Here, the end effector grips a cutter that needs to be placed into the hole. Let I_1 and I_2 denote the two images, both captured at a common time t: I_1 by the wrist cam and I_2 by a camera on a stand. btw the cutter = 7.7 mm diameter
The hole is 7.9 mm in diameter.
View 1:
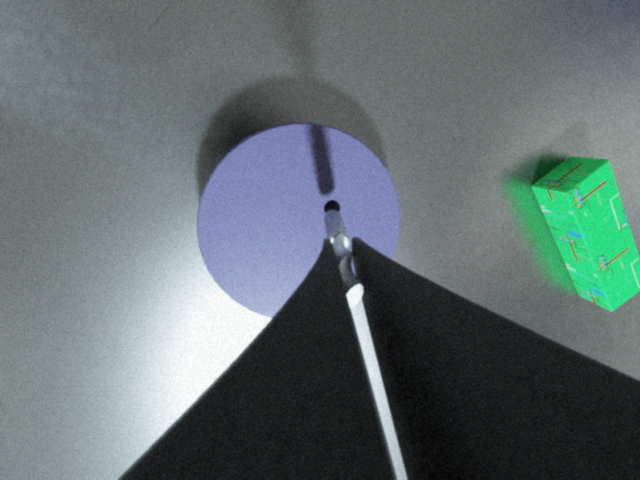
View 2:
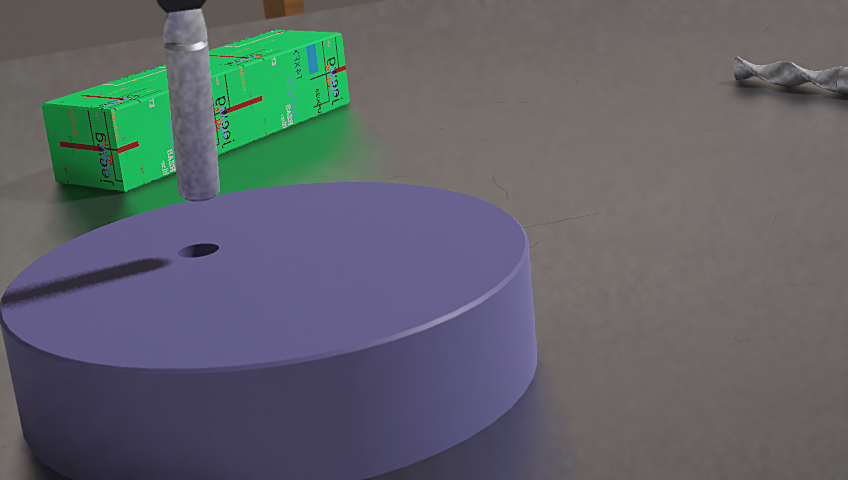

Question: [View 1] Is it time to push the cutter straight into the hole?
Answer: Not yet. Tilt the cutter's back end 10° right and 2° toward the top of the picture, pivoting on its leading end. Shift the cutter 3 mm right and 1 mm toward the top of the picture. Then guide it straight in.
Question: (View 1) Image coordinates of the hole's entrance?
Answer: (332,208)
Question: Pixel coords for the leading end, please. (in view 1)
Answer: (332,217)
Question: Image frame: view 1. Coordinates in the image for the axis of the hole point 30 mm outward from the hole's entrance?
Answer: (351,225)
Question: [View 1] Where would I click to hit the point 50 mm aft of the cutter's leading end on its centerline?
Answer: (345,267)
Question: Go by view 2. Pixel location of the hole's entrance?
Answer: (198,250)
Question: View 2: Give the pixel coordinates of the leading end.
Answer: (199,194)
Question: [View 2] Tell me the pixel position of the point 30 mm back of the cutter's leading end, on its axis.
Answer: (185,40)
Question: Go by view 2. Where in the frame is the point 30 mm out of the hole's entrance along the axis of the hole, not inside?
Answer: (174,95)
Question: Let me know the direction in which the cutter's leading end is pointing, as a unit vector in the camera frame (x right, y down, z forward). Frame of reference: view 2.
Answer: [0.01, 0.89, 0.46]
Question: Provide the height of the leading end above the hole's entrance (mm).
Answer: 12 mm
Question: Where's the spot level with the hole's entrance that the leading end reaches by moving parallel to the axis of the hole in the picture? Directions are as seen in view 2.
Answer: (208,253)
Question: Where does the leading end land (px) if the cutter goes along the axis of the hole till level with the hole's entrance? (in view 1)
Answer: (326,211)
